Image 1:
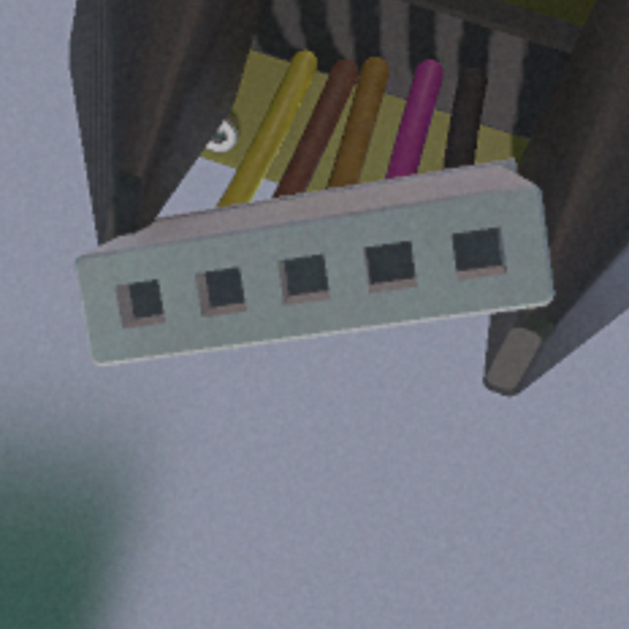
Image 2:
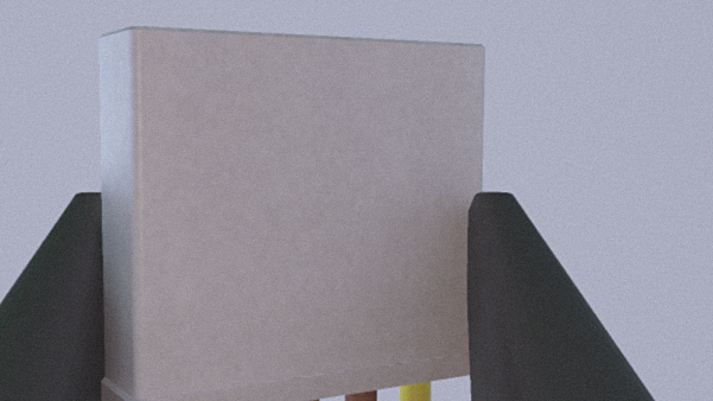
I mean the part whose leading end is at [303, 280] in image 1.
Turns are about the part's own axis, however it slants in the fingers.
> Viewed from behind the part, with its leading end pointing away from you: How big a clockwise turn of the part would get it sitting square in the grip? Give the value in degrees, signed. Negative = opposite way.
-29
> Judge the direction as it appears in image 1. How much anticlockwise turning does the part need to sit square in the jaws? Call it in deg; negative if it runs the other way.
-29
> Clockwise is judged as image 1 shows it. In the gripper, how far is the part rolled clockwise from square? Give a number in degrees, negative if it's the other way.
-29
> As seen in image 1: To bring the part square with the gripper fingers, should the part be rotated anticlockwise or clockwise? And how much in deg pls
clockwise, 29°
